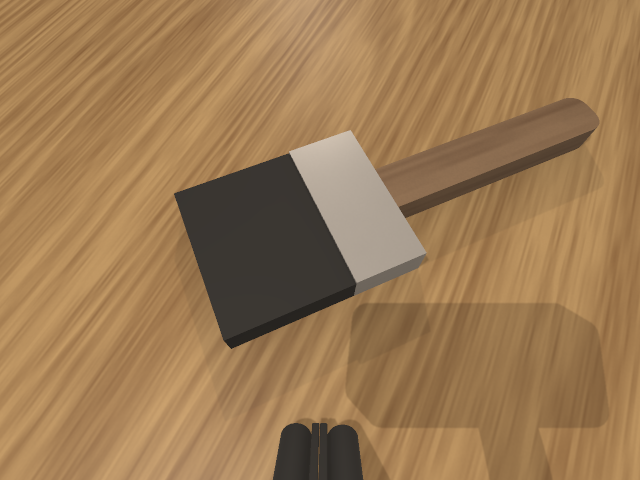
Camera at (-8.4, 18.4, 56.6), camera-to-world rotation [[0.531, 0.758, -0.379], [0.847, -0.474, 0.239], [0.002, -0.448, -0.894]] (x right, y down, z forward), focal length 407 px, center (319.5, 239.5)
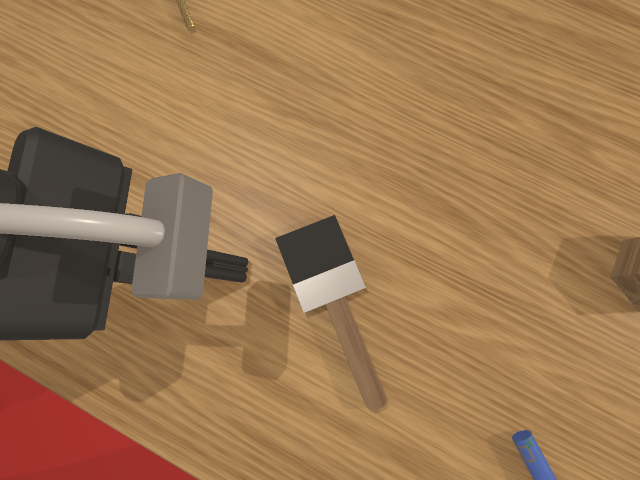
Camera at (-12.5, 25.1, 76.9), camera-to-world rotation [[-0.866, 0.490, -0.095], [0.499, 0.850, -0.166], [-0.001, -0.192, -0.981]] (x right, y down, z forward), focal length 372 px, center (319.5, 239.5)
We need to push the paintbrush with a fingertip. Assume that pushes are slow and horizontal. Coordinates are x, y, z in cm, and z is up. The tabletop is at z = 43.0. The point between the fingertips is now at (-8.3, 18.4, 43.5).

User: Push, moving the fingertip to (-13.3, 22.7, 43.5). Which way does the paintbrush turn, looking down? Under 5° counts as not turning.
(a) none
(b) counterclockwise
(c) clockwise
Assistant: c
